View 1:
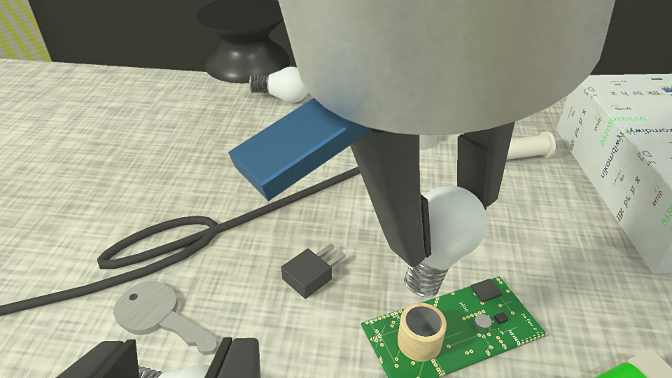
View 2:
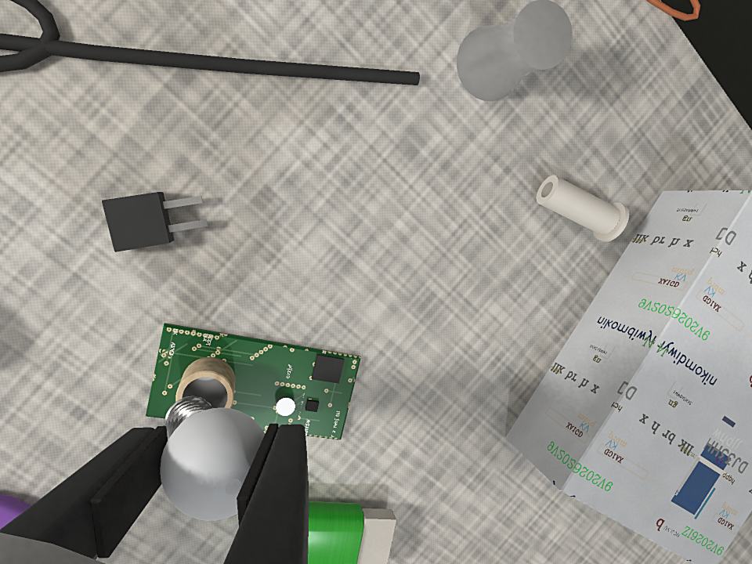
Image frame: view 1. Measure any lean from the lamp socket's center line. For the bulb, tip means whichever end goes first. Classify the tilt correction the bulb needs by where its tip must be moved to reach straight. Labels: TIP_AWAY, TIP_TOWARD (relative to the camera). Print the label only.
TIP_AWAY
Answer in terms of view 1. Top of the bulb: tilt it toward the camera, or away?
Toward
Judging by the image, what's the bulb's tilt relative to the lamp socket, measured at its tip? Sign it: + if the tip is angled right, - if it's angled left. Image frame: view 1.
-11°
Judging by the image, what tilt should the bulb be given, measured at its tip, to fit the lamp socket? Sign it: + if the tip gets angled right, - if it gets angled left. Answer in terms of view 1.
11°
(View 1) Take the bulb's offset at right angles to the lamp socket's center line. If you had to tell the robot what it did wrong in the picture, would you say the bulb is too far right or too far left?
I'd say it's too far left.
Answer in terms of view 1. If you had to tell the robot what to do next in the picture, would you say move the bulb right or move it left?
I'd say move it right.
